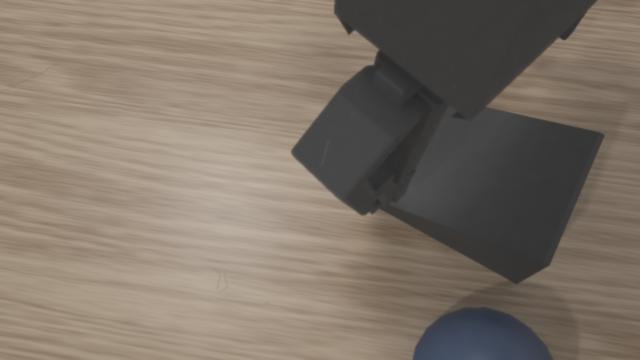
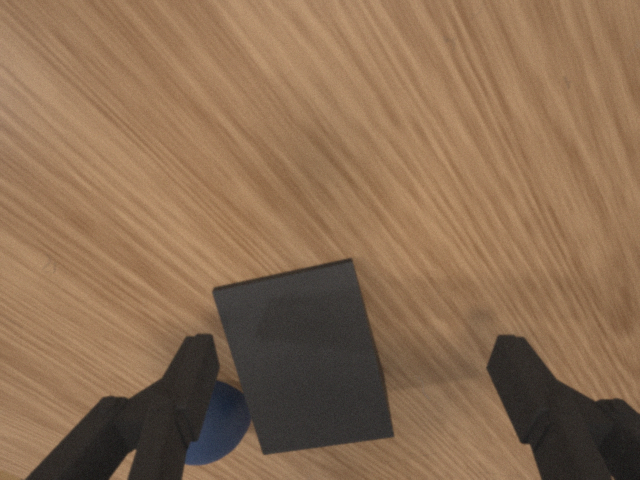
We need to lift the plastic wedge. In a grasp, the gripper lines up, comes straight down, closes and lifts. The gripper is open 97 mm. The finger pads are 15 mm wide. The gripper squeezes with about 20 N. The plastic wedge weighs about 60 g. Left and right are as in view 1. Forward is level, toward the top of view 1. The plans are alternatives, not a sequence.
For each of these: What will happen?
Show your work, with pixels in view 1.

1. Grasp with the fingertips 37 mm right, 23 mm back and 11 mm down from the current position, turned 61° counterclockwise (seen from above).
Open fingertips: (515, 65) and (627, 282)
Their height above the table: 13 mm
Way in: clear.
The fingers overlap it by 17 mm from their tips.
They meet a corner or a slope.
That's too steep for friction to hold.
Answer: It slips out as the fingers close.

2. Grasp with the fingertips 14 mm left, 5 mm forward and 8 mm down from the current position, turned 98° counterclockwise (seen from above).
Open fingertips: (338, 40) and (537, 164)
Their height above the table: 16 mm
Way in: a finger hits the plastic wedge at (584, 151).
Answer: A finger hits the plastic wedge on the way in.

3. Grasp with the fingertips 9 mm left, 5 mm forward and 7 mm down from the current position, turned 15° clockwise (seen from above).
Open fingertips: (342, 149) and (538, 50)
Their height above the table: 17 mm
Way in: clear.
Between the pads: nothing. They close 5 mm short of it.
Answer: The fingers miss it, and close on air.
